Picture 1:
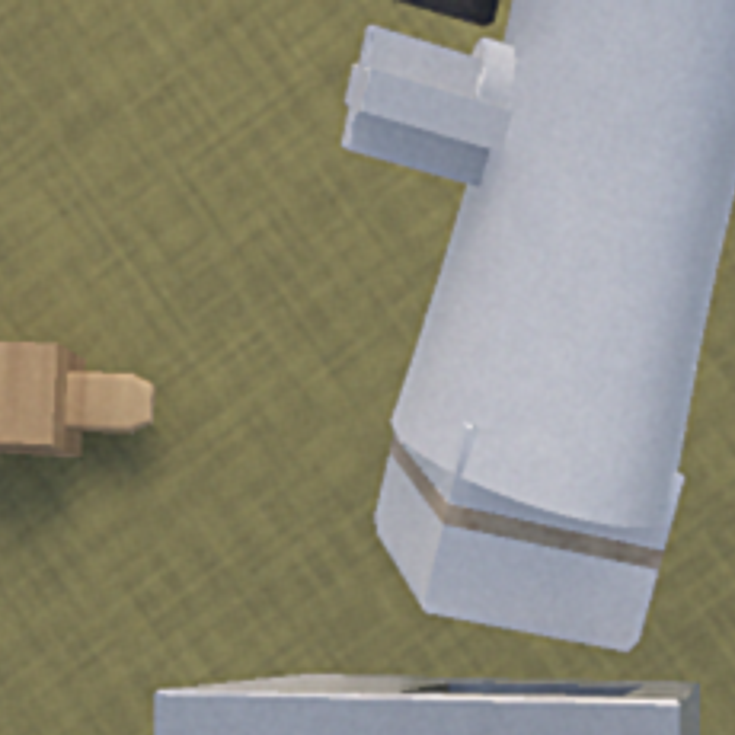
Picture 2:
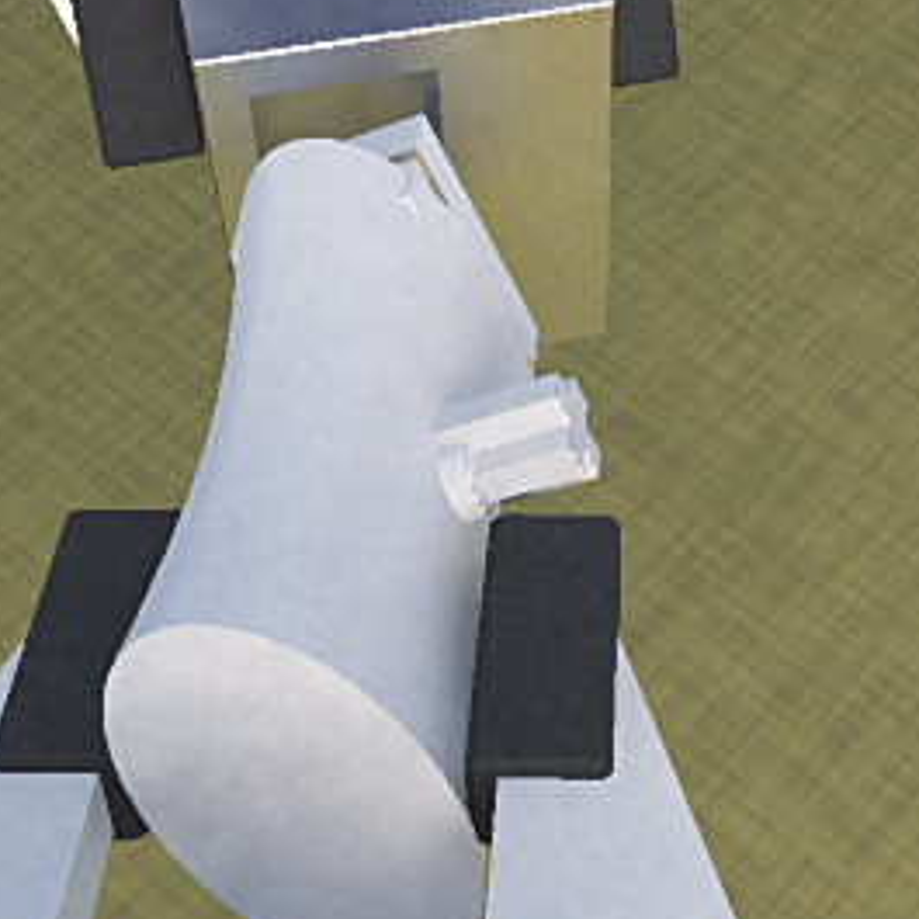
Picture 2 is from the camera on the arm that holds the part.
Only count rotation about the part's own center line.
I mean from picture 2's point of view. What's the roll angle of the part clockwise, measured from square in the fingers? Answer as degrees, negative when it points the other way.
-22
